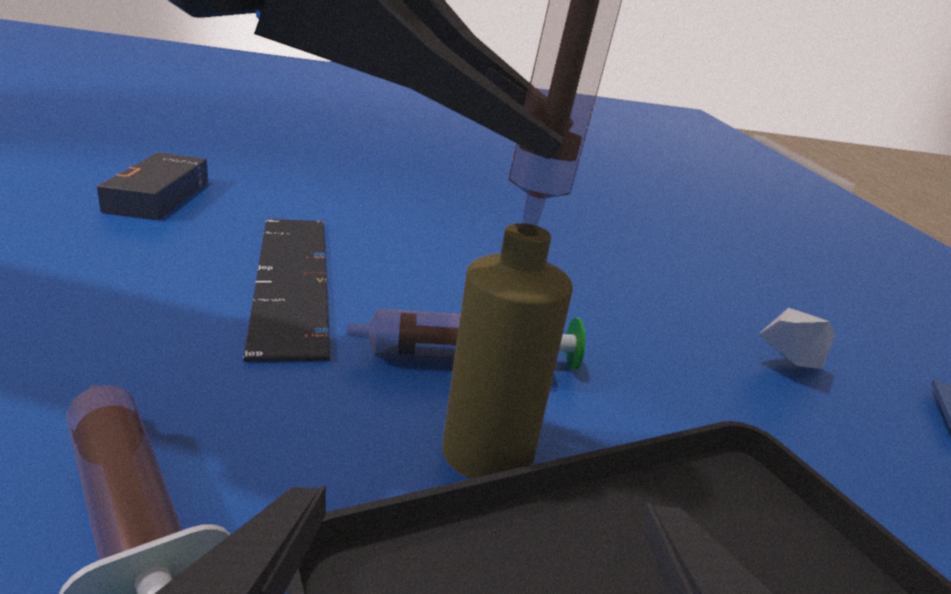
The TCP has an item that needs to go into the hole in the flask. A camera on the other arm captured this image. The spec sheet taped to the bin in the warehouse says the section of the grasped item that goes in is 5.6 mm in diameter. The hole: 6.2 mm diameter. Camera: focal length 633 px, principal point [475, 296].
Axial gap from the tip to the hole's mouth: 0.6 mm
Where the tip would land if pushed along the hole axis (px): [529, 225]
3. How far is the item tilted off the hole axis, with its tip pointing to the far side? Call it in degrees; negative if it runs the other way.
-5
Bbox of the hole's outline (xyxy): [517, 227, 539, 236]
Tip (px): [530, 223]
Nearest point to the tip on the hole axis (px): [528, 229]
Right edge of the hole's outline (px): [539, 233]
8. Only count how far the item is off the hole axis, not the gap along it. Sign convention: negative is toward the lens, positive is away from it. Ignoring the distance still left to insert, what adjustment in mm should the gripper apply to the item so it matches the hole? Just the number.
-5.1
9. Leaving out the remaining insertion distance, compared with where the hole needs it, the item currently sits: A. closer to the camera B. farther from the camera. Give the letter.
B
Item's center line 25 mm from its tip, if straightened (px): [546, 135]
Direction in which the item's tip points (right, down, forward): [-0.20, 0.90, 0.38]
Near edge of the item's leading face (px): [529, 225]
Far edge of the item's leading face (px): [530, 221]
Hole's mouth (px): [528, 231]
